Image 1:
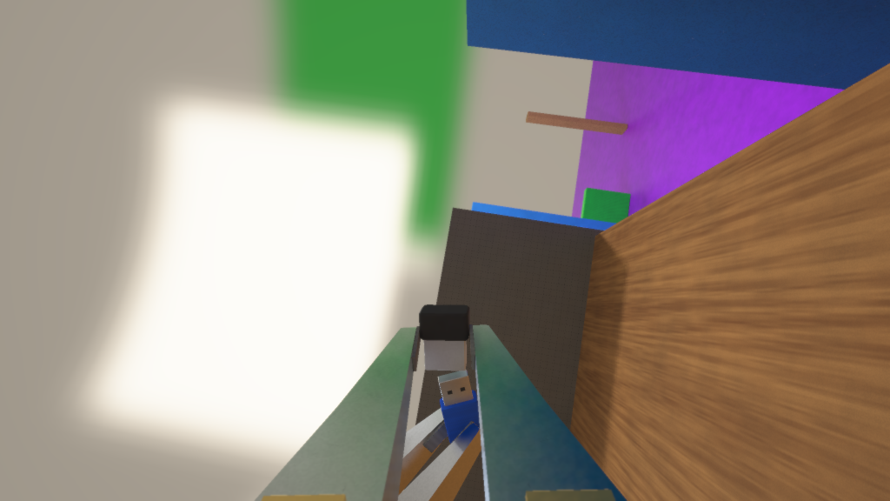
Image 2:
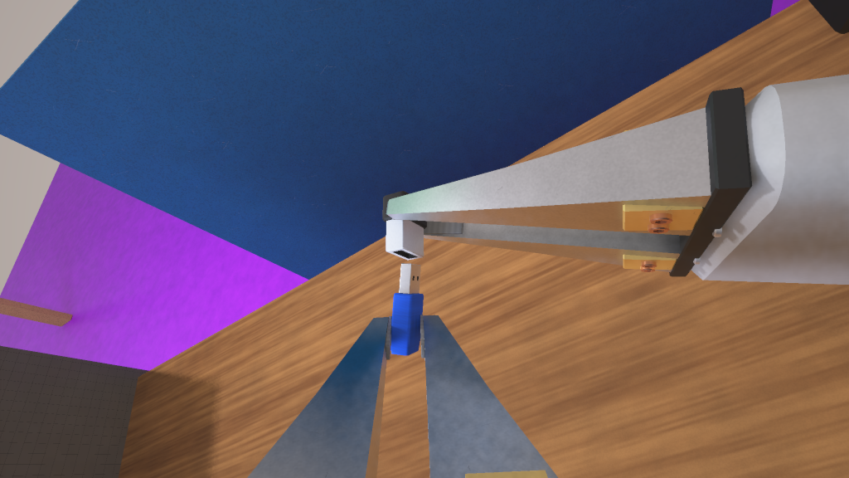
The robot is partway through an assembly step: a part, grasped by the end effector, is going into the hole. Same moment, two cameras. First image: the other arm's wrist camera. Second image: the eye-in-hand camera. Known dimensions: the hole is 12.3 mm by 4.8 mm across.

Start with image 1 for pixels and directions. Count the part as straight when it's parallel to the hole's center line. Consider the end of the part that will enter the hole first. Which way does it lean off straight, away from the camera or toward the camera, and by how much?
Toward the camera, 10°
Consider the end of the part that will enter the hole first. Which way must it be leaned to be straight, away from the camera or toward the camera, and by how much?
Away from the camera, 10°
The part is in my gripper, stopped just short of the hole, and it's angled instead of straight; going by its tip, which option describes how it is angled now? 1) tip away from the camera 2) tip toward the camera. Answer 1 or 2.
2
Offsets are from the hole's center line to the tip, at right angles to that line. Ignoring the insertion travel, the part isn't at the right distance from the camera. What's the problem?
It's too close to the camera.
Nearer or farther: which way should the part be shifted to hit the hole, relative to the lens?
Farther
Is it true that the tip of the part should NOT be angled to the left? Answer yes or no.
yes
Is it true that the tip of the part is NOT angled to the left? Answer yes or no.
no
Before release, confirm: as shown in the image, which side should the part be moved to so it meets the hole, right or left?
Left
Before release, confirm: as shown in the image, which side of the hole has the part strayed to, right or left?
Right
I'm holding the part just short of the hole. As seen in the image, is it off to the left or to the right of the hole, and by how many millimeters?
To the right, 2.5 mm
